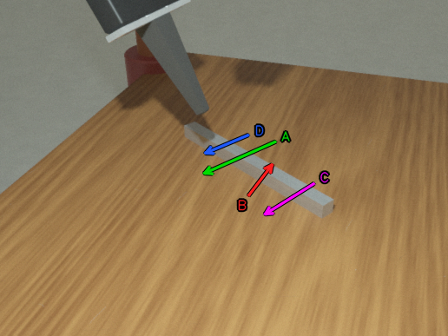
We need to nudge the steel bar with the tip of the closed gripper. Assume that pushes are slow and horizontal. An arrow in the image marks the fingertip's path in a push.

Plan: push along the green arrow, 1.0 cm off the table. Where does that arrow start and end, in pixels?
From (275, 141) to (204, 173)

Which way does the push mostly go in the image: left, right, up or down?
left

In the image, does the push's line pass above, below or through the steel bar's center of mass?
Above it

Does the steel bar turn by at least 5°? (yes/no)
yes
